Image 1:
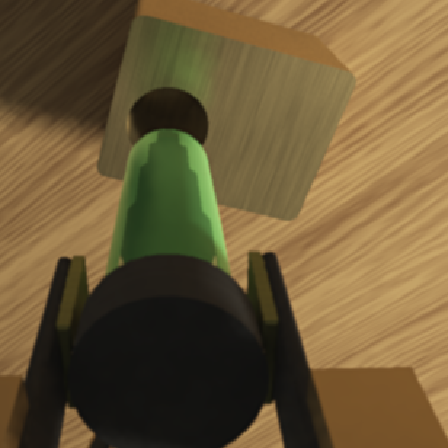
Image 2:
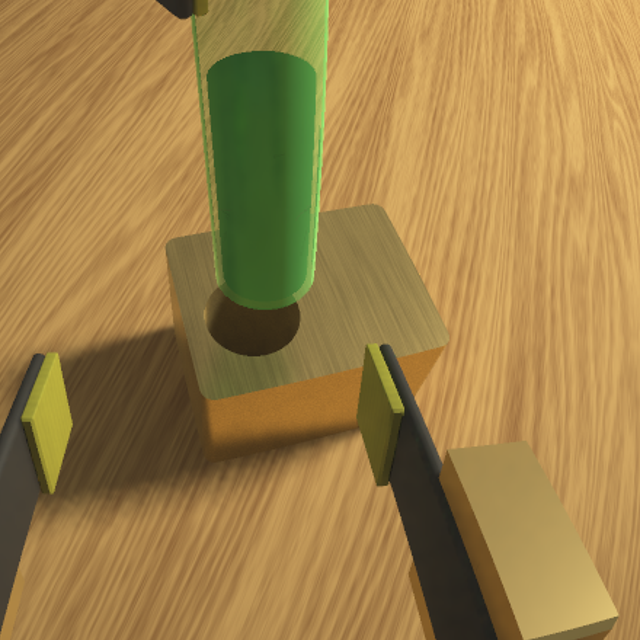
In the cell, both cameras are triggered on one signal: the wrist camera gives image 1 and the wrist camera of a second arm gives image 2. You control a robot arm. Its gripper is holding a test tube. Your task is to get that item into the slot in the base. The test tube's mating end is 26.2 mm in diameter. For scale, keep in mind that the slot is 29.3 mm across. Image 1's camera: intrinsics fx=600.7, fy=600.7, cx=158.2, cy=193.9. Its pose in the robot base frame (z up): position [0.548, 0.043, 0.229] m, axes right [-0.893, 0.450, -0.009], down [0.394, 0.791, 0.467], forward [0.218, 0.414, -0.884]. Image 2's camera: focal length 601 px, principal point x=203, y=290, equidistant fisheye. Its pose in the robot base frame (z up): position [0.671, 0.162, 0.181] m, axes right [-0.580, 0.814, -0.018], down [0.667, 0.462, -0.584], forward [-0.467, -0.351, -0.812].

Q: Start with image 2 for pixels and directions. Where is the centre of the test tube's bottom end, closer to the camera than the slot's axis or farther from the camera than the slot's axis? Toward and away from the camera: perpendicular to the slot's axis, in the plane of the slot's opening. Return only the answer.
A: Closer

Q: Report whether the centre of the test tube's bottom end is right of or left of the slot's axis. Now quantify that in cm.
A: Right, 0.24 cm

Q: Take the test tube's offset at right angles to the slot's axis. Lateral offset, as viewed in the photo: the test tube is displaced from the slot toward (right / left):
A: Right

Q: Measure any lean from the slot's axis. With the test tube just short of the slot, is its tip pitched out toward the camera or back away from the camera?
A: Out toward the camera

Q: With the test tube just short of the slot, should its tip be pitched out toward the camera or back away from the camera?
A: Back away from the camera

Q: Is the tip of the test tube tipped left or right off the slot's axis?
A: Right

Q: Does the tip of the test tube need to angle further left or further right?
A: Further left
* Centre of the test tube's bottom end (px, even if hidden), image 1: x=167, y=168
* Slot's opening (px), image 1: x=167, y=126
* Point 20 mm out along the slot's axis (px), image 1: x=167, y=149
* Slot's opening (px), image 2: x=252, y=314
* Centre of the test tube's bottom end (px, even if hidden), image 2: x=264, y=274
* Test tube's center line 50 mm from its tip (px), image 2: x=262, y=111
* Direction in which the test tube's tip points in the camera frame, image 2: [0.08, 0.67, 0.74]
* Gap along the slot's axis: 2.51 cm
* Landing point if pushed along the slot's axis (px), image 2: x=259, y=325
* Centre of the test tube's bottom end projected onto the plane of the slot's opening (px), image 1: x=167, y=138

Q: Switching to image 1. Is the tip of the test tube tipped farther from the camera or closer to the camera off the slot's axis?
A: Farther

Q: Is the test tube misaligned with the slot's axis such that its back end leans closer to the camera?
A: Yes

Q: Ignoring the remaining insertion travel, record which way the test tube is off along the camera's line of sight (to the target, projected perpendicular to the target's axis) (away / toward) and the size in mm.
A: Away, 4.4 mm
